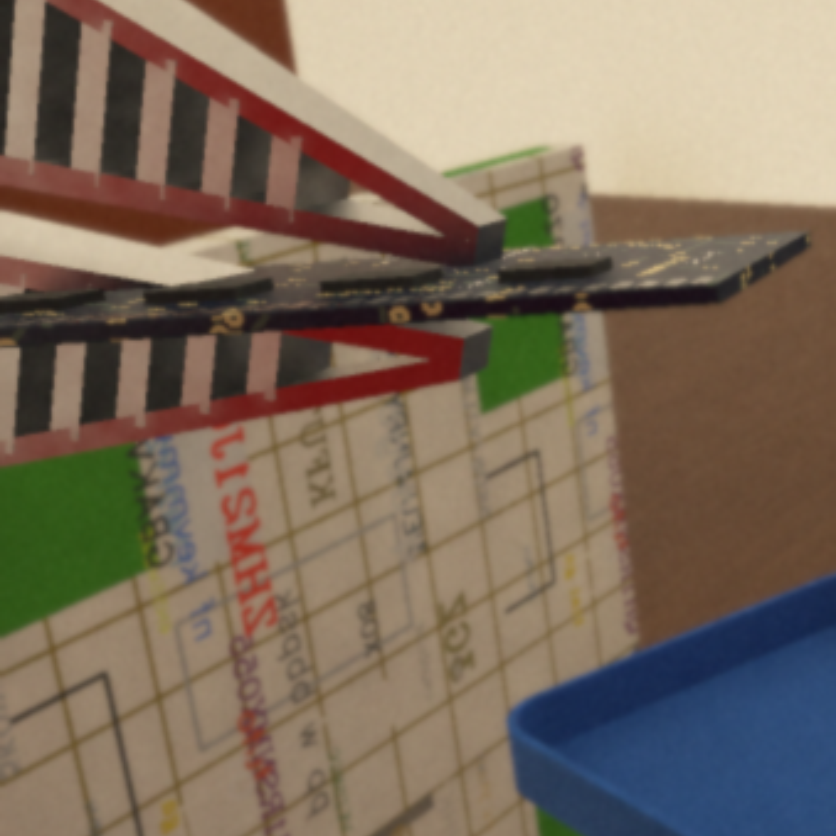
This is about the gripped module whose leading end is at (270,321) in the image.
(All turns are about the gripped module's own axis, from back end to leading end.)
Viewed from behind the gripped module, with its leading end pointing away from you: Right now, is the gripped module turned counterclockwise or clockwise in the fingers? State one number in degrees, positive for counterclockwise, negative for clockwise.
-15
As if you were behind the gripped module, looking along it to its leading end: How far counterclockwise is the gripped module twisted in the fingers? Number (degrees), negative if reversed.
-15
